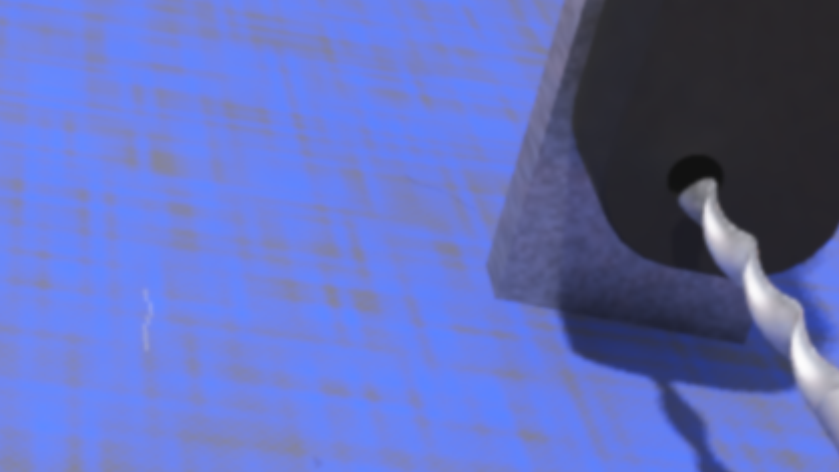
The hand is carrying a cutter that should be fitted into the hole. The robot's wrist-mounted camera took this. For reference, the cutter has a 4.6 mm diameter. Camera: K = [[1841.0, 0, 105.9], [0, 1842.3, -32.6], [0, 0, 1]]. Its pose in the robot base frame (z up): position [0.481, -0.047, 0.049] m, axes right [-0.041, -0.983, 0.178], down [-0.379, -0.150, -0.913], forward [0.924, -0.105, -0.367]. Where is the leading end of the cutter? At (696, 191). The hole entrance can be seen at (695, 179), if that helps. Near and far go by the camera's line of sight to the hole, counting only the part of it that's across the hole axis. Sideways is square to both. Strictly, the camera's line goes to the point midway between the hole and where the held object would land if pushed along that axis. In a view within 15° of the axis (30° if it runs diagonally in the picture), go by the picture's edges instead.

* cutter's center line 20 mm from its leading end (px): (768, 299)
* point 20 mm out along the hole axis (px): (745, 274)
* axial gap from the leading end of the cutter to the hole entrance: 1 mm
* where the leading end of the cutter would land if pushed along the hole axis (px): (693, 185)
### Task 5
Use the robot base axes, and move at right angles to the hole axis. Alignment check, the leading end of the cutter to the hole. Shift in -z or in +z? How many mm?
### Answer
1 mm +z
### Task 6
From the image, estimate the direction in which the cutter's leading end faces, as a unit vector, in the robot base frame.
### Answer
[1.00, 0.03, 0.04]
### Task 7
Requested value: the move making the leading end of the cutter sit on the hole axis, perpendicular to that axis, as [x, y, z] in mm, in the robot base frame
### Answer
[0.0, 0.0, 0.8]
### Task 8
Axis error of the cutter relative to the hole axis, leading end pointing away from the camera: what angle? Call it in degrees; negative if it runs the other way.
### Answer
-7
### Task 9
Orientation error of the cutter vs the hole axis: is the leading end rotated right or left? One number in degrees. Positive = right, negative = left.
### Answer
-4
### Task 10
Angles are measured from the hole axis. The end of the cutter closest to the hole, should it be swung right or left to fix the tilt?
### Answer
It should be swung right.
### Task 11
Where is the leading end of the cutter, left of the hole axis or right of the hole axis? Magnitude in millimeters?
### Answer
1 mm left
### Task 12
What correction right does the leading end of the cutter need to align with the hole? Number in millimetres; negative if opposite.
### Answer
+1
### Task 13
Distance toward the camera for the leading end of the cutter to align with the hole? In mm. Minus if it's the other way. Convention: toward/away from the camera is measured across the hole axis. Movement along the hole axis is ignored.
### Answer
+1
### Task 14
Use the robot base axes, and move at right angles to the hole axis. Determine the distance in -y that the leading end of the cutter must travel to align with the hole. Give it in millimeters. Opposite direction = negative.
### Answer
0
